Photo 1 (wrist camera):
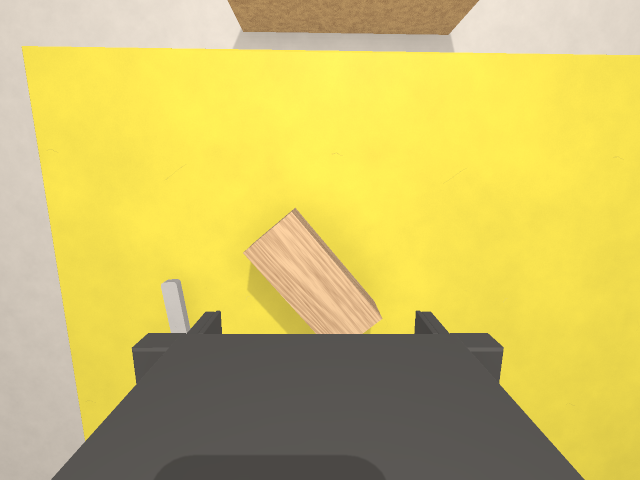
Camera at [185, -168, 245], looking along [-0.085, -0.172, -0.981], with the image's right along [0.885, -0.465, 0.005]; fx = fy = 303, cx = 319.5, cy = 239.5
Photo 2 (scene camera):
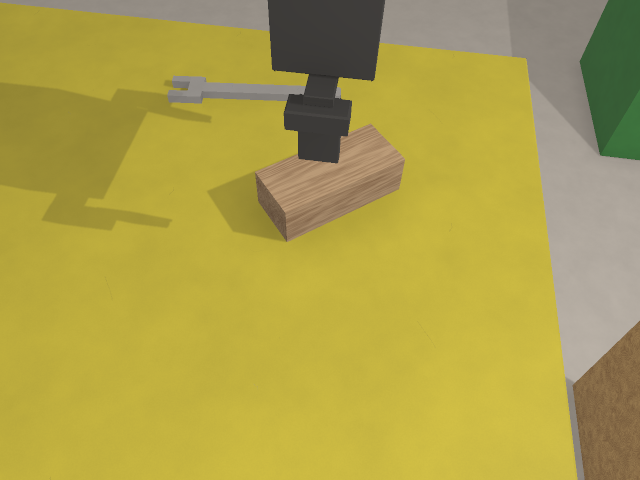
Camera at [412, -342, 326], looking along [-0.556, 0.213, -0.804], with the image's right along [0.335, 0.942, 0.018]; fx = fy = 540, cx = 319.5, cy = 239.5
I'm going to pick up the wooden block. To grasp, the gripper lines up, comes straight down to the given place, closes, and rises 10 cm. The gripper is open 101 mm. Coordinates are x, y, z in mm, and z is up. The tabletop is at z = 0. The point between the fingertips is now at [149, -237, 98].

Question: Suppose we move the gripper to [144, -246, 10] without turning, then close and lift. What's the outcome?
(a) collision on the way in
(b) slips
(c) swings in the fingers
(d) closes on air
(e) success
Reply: e

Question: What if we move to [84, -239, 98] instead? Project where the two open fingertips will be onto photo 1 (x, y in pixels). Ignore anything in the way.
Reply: [121, 386] and [306, 386]

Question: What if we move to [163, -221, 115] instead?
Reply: [217, 308] and [438, 308]
